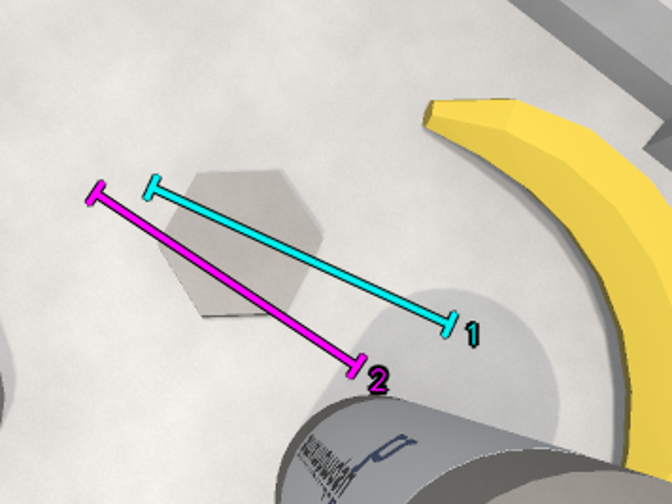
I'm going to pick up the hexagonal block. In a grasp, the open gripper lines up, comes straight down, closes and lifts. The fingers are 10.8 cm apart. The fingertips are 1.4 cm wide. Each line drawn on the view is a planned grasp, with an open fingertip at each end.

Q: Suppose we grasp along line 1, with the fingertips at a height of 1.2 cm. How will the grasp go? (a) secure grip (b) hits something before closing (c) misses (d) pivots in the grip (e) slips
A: a
